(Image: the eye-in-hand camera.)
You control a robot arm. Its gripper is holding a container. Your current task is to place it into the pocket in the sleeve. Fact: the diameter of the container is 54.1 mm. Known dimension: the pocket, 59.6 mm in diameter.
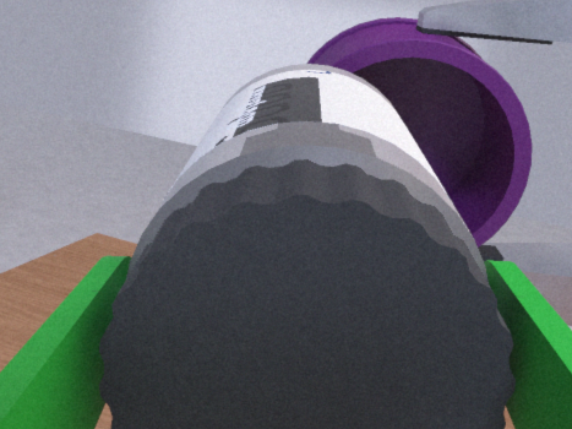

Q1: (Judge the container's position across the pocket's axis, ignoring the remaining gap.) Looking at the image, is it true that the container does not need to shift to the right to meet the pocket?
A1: No
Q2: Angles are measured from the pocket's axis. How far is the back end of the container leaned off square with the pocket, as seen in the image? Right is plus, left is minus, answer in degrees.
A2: 2°
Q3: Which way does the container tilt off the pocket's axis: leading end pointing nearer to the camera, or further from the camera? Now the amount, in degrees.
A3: further, 1 degree
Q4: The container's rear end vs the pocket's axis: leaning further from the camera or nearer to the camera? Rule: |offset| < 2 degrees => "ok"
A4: ok
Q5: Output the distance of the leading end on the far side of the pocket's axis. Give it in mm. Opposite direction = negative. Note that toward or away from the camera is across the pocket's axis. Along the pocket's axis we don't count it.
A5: -6.3
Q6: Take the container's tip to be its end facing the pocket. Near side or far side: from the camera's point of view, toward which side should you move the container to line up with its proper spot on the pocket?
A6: Far side
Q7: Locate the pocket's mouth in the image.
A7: (405, 163)
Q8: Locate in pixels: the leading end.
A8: (307, 163)
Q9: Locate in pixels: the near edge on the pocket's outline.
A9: (395, 58)
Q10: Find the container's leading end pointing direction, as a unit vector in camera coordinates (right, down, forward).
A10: [0.01, -0.28, 0.96]
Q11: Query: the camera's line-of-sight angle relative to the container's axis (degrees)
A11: 19 degrees
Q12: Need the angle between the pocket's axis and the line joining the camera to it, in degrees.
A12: 22 degrees
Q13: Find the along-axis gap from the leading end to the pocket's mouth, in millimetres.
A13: 8.0 mm
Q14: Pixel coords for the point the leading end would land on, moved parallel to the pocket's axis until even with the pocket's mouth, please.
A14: (309, 153)
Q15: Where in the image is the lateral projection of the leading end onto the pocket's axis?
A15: (409, 173)
